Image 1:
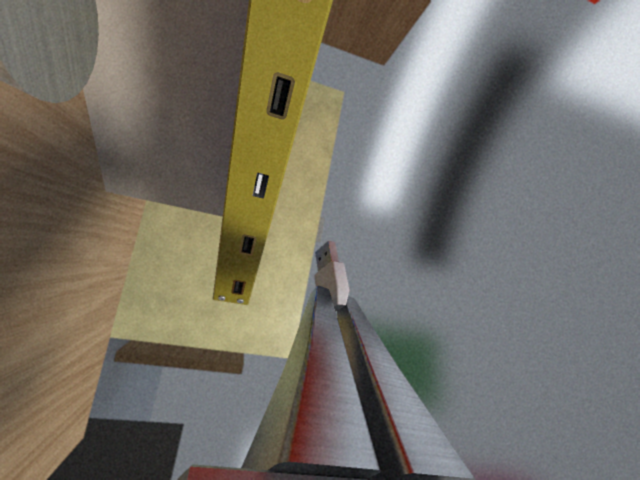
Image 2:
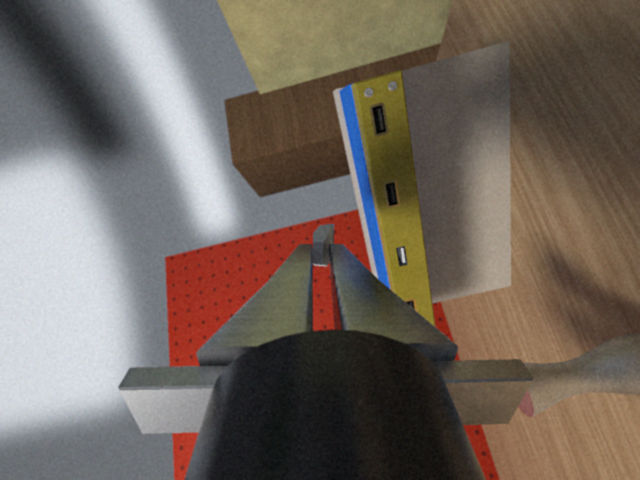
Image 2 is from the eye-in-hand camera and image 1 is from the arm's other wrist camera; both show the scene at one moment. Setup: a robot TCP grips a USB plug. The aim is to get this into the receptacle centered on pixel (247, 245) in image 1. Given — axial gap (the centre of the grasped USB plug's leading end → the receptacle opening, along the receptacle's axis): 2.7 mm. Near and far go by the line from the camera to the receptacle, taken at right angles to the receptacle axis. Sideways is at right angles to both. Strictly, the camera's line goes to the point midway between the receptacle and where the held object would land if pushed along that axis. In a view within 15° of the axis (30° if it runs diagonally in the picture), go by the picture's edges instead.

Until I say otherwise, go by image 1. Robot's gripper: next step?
Swing the USB plug's tail end 9° left and 12° toward the camera, pivoting on its leading end. Twist it 14° counterclockwise, as seen from its tail end. Shift the USB plug 38.1 mm left and 6.6 mm away from the camera. Then push it straight in.
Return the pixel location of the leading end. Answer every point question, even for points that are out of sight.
[324, 247]
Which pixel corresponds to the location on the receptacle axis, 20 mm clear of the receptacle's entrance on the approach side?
[240, 277]
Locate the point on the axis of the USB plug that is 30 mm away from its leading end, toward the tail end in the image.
[334, 305]
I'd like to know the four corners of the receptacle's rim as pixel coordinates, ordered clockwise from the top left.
[244, 235], [254, 238], [250, 254], [241, 252]
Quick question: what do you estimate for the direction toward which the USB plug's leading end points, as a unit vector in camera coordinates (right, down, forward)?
[-0.14, -0.83, 0.53]
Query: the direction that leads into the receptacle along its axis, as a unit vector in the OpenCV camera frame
[-0.01, -0.70, 0.72]
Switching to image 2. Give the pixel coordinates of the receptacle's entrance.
[391, 194]
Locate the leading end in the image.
[329, 234]
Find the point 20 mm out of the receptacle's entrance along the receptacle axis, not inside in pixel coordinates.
[402, 205]
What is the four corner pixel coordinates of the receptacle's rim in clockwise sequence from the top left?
[385, 184], [394, 181], [397, 204], [389, 206]
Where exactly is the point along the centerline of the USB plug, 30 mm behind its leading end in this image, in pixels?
[318, 252]
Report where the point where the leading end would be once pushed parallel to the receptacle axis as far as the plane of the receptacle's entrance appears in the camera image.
[329, 232]
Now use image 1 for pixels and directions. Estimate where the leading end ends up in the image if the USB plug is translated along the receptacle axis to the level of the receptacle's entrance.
[324, 243]
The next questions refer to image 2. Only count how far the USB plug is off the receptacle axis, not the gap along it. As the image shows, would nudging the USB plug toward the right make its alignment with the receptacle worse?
No
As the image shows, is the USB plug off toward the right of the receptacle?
No
